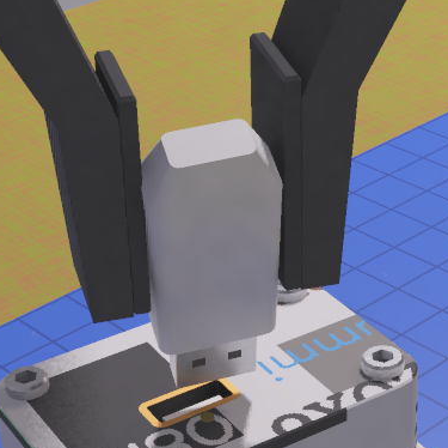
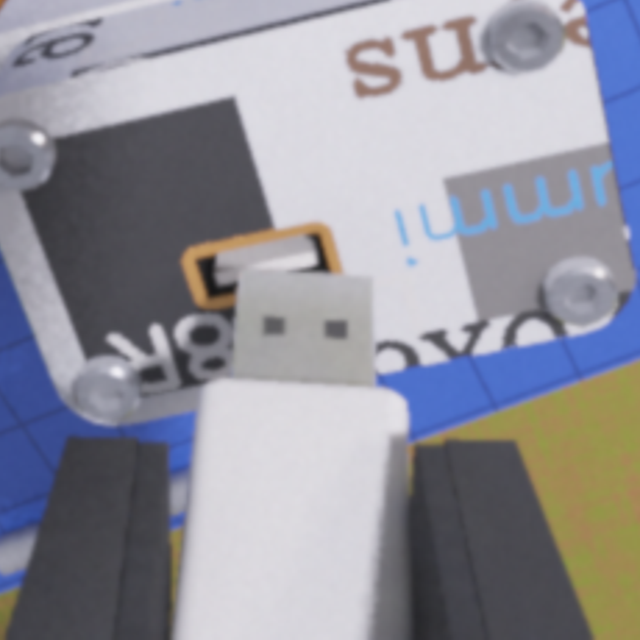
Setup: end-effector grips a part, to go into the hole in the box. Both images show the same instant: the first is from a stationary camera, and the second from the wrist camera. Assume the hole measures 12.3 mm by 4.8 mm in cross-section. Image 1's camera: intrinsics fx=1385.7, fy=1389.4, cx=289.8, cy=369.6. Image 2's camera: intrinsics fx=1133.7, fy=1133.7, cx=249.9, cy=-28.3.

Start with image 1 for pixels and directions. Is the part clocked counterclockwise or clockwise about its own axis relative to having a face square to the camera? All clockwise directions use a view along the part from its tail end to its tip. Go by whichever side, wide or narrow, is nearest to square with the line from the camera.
counterclockwise

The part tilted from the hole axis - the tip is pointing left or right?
left

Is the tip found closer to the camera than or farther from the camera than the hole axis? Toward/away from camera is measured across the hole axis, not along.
farther

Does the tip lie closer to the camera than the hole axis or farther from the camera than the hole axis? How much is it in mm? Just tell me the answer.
1.7 mm farther

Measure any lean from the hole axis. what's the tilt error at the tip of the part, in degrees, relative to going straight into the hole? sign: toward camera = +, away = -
-21.6°

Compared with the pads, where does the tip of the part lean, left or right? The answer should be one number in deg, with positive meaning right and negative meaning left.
3.9

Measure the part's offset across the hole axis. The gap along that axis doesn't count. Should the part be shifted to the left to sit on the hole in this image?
Yes

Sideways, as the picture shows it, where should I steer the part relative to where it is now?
Further left

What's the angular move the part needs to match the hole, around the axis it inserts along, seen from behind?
15.8 degrees counterclockwise

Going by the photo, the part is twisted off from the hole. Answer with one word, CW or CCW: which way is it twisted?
CW
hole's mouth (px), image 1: x=189, y=401
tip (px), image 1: x=213, y=368
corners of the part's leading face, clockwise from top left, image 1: x=169, y=365, x=248, y=347, x=256, y=371, x=177, y=390
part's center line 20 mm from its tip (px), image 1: x=211, y=285
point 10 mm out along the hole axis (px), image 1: x=184, y=344
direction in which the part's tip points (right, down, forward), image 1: [-0.04, 0.56, 0.83]
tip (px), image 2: x=306, y=285
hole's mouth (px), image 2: x=262, y=265
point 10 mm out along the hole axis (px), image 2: x=260, y=332
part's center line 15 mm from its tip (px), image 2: x=300, y=445
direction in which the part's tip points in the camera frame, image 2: [0.07, -0.65, 0.75]
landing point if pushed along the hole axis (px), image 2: x=306, y=258
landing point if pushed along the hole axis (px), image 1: x=215, y=392

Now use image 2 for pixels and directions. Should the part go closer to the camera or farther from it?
Farther

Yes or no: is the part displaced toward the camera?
Yes
